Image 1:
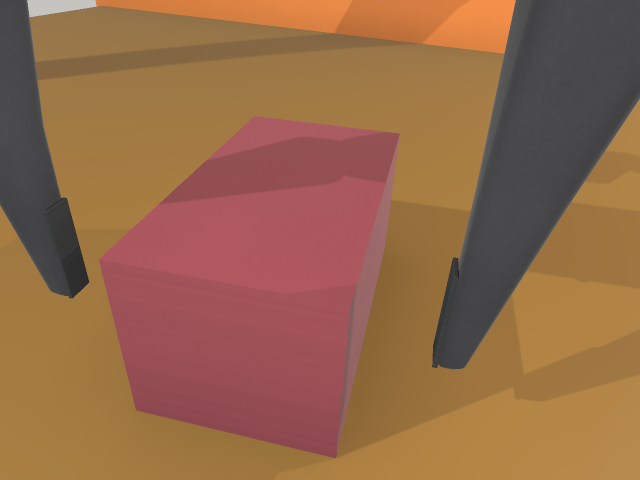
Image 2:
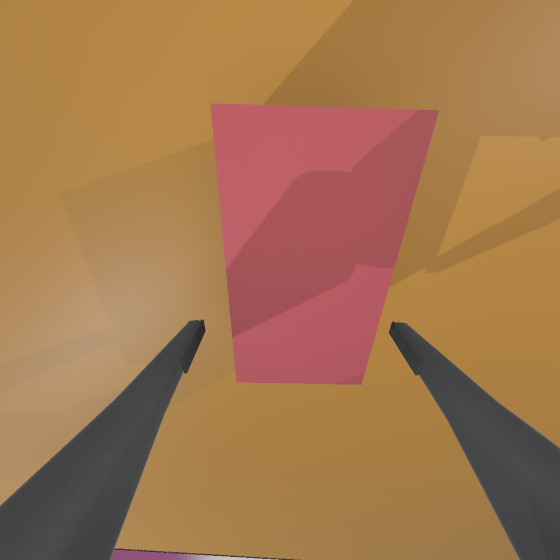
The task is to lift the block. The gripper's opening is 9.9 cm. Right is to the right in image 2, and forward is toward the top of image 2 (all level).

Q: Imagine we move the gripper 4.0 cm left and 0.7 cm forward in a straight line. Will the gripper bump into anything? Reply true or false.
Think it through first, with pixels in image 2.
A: Path of the gripper's tip: [297, 325] to [220, 315]
Height above the table: 2.9 cm to 2.9 cm
After 2.0 cm, a finger hits the block at [371, 350].
Answer: true
